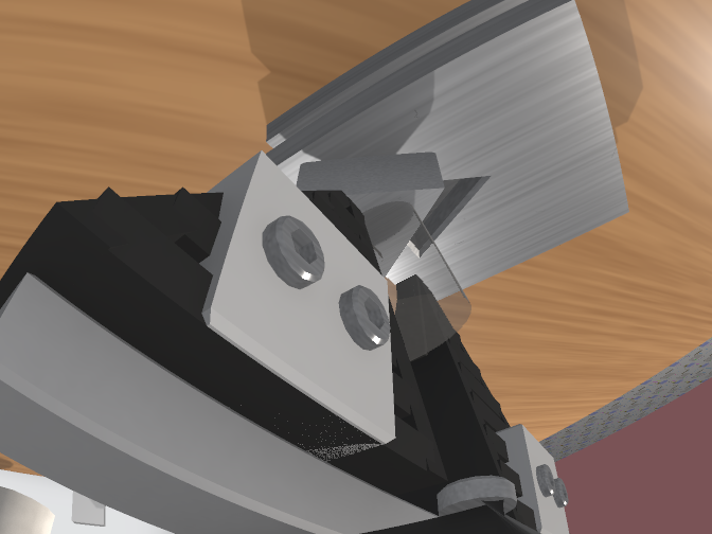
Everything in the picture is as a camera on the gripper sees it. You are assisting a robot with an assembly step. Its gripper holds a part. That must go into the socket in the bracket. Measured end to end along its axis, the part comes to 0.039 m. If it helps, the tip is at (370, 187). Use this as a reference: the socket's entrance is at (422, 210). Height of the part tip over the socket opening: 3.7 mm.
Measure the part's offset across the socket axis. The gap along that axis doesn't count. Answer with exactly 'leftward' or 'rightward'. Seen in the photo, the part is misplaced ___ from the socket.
leftward

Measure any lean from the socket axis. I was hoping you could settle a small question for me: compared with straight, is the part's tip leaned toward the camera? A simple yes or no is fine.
No

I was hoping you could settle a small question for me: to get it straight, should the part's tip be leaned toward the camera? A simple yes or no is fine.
Yes

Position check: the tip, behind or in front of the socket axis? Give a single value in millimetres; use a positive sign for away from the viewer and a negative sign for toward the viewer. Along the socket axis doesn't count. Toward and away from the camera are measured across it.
-15

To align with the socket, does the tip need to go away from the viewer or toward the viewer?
away

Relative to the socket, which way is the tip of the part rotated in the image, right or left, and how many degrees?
Right, 5 degrees

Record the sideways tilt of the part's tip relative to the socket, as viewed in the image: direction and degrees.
Right, 5°

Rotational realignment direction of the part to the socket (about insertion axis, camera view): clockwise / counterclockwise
clockwise
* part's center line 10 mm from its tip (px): (371, 216)
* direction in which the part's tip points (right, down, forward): [-0.01, -0.70, 0.71]
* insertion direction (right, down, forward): [-0.14, -0.81, 0.57]
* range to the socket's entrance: 10.9 cm
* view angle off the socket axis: 48°
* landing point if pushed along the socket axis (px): (368, 175)
